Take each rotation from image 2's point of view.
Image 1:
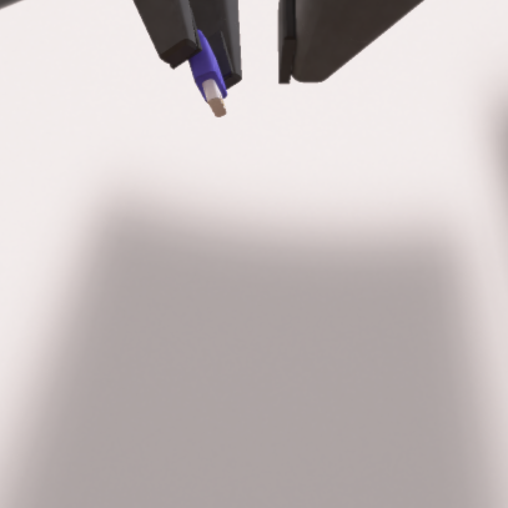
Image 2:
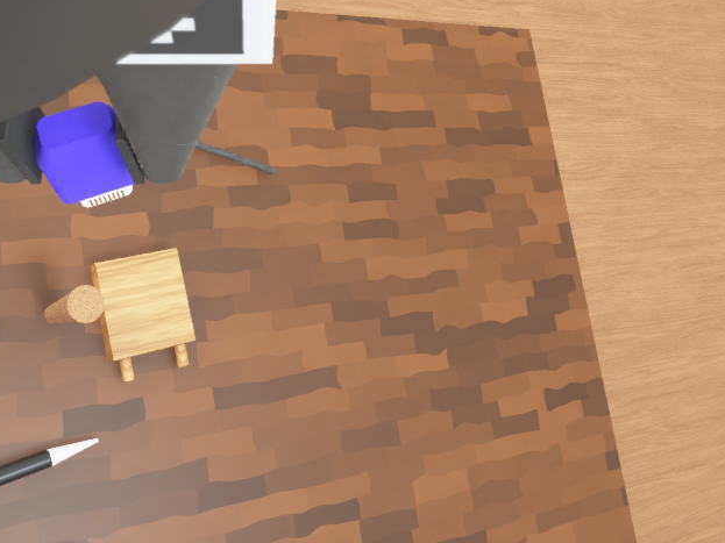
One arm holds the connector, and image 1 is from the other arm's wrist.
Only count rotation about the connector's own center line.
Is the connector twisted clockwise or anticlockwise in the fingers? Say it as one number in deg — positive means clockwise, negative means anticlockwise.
-19
